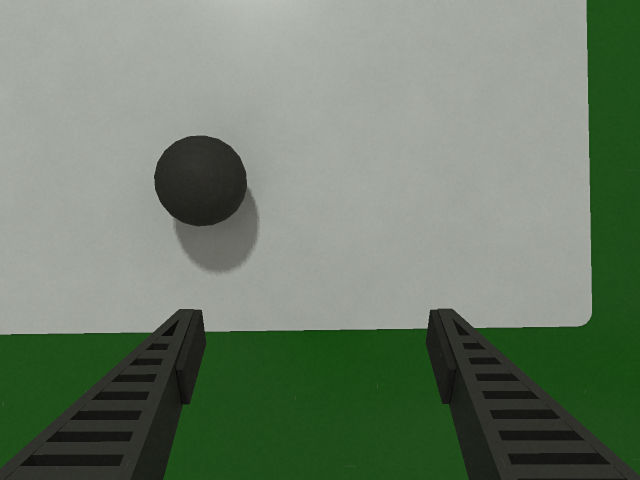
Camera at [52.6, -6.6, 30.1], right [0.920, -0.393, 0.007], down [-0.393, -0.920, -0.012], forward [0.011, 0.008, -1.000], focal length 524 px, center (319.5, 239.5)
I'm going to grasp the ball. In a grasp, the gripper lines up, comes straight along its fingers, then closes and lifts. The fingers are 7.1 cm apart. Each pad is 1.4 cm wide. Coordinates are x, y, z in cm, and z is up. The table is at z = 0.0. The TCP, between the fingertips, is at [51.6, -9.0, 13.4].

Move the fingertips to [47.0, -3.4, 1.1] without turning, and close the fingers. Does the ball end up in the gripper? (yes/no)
no

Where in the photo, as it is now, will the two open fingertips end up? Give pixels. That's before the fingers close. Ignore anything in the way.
[136, 231] and [264, 231]

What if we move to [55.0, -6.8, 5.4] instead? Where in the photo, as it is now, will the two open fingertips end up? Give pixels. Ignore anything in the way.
[289, 229] and [439, 229]

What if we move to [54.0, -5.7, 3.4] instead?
[265, 217] and [404, 217]
